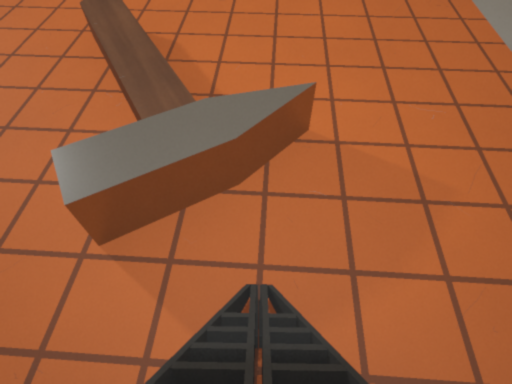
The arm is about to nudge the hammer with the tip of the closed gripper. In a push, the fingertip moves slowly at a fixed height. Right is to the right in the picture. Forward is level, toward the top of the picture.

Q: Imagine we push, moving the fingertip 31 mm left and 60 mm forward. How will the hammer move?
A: It slides along with almost no turn.

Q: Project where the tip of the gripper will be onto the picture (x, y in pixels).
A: (185, 150)

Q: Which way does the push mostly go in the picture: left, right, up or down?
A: up

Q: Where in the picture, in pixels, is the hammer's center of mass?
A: (179, 147)

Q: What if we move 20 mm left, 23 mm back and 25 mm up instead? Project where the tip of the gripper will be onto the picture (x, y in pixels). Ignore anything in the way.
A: (162, 356)

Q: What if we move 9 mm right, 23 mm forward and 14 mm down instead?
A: (282, 243)
